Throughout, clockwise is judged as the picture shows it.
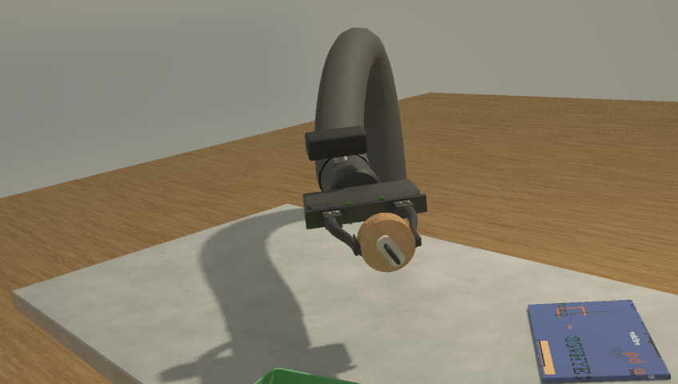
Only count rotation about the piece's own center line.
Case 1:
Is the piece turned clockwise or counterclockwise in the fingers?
counterclockwise
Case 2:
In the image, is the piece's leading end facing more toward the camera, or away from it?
toward
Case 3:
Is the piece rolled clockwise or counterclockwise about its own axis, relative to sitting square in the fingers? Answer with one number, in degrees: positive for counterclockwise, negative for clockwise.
+32
